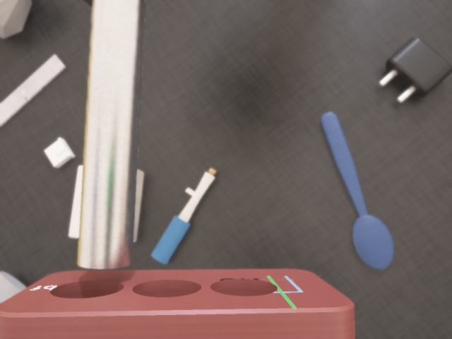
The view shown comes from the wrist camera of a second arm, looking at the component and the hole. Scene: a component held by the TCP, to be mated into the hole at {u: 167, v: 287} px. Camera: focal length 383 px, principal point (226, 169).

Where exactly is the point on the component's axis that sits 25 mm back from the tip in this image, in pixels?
(109, 182)
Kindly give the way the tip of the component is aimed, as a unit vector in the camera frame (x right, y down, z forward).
[-0.04, 1.00, -0.04]
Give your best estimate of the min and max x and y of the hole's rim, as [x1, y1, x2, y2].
[132, 279, 201, 297]
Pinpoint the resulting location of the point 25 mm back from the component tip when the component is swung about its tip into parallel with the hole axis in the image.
(107, 182)
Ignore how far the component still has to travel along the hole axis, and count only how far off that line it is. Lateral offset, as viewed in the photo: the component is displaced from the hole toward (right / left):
Left
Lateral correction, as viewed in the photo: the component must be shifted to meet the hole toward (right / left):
Right
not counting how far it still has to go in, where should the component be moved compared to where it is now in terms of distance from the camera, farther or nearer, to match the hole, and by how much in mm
nearer, 13 mm
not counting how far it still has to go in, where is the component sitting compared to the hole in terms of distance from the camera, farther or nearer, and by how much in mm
farther, 13 mm
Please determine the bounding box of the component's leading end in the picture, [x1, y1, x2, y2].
[77, 257, 132, 268]
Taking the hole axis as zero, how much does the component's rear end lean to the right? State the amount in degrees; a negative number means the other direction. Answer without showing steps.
+2
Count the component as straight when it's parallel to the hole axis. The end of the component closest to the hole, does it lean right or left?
It leans left.
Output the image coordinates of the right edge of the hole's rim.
(201, 286)
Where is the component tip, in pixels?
(105, 263)
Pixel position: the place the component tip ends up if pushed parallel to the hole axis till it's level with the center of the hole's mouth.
(104, 280)
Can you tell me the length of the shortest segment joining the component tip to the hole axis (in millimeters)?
22
